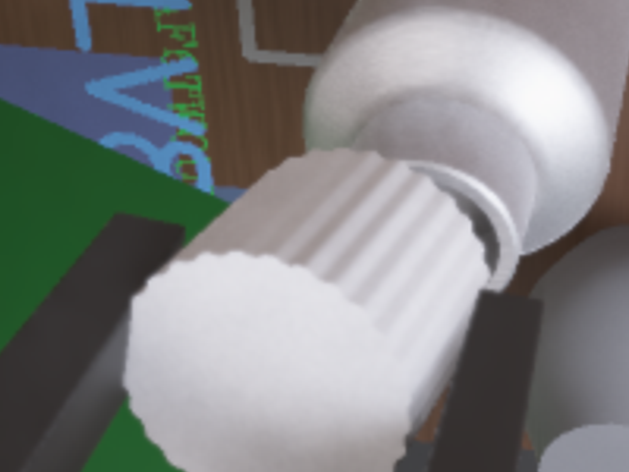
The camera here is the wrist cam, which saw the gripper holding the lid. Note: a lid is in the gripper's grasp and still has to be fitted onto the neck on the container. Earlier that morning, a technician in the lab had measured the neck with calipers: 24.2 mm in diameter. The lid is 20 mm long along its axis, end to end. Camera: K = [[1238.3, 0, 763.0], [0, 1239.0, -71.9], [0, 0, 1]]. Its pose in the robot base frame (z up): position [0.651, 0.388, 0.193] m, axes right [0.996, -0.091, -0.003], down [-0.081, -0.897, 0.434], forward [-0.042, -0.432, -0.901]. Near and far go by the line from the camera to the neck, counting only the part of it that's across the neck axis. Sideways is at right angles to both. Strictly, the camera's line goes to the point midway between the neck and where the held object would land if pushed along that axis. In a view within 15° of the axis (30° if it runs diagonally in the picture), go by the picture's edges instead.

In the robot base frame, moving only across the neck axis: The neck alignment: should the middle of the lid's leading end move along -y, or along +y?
-y
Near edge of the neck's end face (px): (447, 173)
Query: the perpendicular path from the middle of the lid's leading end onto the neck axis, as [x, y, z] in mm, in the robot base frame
[1.3, -7.4, 0.0]
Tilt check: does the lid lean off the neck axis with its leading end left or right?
Right
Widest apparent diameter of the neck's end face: 196 px
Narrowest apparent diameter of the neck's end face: 149 px
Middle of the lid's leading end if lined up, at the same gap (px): (389, 318)
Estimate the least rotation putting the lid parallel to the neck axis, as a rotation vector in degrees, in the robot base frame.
[9, 8, 0]
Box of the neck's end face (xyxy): [320, 166, 513, 318]
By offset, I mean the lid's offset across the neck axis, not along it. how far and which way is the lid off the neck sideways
5 mm left
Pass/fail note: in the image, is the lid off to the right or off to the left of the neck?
Off to the left
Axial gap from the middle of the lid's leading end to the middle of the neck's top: 12 mm
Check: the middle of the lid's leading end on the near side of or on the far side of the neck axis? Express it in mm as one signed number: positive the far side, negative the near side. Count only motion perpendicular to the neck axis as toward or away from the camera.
-6
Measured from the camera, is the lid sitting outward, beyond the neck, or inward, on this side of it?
Inward
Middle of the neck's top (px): (417, 244)
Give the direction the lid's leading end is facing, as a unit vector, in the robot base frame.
[0.13, -0.16, -0.98]
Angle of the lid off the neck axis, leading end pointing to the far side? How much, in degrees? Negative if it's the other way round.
4
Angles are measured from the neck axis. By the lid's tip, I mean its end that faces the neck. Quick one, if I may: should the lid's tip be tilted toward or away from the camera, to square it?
Toward
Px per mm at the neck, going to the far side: 6.5
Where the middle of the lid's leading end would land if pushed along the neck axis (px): (393, 196)
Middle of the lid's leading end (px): (362, 268)
